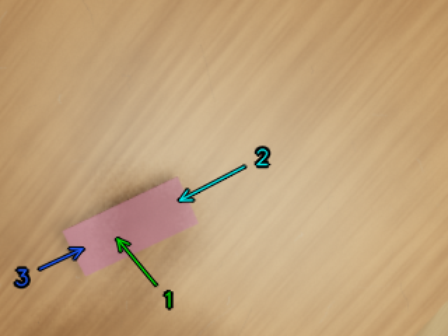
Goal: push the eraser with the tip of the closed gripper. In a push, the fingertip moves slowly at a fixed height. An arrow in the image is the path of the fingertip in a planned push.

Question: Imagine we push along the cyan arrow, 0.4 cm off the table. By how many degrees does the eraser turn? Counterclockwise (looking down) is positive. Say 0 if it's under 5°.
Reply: 0
